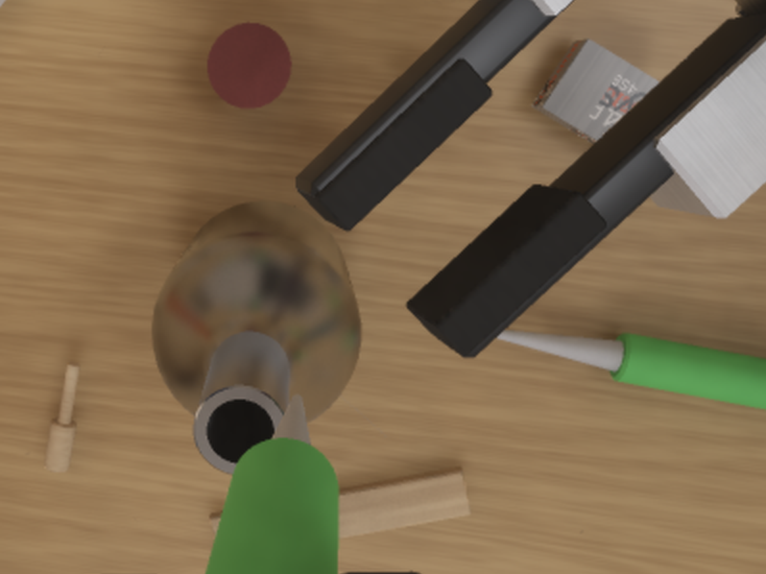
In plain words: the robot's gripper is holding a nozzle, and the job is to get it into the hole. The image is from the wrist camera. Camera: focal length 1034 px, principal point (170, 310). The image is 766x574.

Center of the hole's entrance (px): (240, 431)
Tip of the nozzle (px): (297, 399)
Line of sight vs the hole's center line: 19°
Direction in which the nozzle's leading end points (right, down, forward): [0.16, -0.21, 0.96]
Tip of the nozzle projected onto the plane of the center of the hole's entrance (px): (297, 395)
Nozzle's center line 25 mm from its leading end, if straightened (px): (297, 445)
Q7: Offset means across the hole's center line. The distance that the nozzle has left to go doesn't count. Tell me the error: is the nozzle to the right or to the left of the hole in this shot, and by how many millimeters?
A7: To the right, 10.0 millimeters
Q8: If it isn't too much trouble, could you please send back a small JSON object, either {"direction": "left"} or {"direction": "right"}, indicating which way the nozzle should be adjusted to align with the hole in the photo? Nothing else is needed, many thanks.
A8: {"direction": "left"}
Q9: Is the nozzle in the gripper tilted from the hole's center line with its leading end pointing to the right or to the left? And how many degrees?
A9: 3° right
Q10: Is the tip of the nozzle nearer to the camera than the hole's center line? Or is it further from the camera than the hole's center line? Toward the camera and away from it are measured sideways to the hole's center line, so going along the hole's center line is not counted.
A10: Nearer
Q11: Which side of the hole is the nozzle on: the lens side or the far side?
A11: the lens side
